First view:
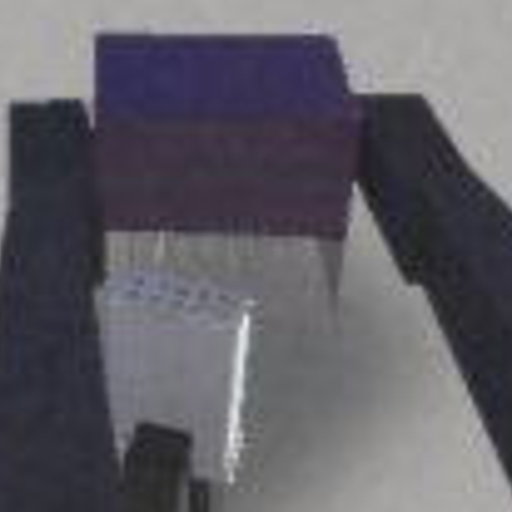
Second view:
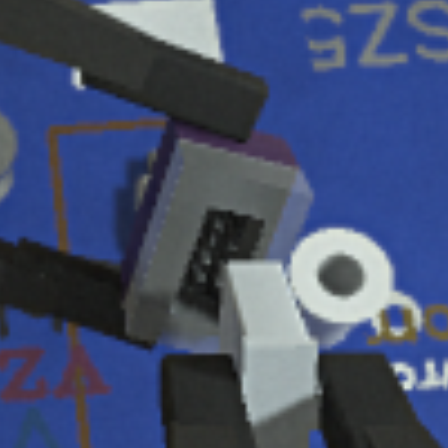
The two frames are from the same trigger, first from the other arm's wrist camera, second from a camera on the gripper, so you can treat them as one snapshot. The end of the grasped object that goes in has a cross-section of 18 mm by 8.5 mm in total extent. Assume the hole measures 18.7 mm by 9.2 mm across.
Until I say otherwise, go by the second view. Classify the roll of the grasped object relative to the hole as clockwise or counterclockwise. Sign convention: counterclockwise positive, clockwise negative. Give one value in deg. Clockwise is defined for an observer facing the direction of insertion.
16.0

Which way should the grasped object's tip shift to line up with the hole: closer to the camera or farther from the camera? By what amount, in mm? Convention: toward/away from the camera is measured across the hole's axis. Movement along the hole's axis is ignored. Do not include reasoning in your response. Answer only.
Closer, 4.8 mm

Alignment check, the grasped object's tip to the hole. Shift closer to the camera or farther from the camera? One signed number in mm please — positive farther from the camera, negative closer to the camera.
-4.8
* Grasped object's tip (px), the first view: (179, 297)
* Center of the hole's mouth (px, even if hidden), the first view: (205, 265)
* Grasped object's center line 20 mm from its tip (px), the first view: (171, 405)
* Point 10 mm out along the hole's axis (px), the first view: (201, 324)
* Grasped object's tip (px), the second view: (248, 317)
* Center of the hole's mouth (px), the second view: (217, 268)
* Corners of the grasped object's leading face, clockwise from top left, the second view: (222, 262), (282, 261), (273, 370), (217, 371)
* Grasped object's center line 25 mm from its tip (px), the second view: (272, 401)
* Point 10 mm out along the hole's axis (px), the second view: (224, 295)
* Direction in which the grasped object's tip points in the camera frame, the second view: [0.06, -0.47, 0.88]
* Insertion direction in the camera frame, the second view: [0.05, -0.47, 0.88]
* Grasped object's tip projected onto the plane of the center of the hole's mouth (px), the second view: (240, 291)
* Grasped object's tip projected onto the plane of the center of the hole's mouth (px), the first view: (182, 242)

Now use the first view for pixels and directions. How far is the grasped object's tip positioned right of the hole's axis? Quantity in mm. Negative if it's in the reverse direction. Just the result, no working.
-3.1

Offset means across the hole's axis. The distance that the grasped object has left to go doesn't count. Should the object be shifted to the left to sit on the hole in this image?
No
